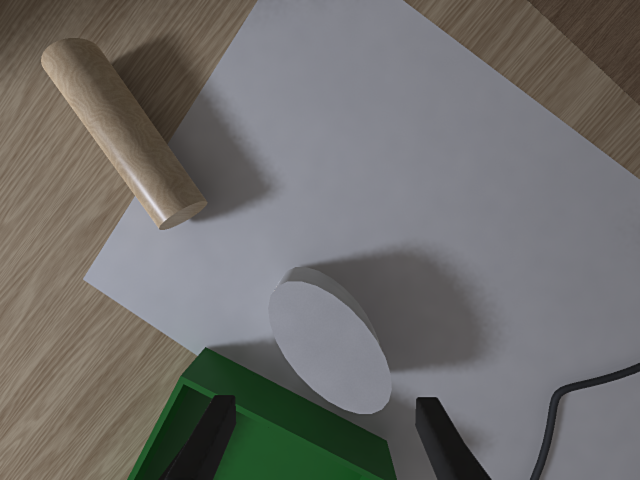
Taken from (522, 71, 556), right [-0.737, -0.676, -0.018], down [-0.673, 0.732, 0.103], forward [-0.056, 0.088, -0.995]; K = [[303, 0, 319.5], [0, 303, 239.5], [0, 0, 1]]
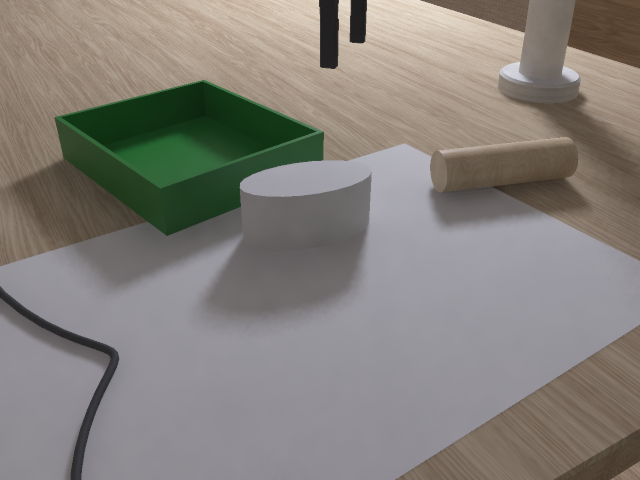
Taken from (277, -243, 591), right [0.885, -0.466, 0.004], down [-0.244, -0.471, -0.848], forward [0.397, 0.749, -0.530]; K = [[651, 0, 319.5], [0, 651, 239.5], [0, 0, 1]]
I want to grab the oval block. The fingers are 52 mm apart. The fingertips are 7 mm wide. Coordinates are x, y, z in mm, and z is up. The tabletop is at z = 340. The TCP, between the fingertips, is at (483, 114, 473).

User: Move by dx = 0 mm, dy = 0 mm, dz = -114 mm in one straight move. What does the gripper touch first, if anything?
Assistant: The oval block
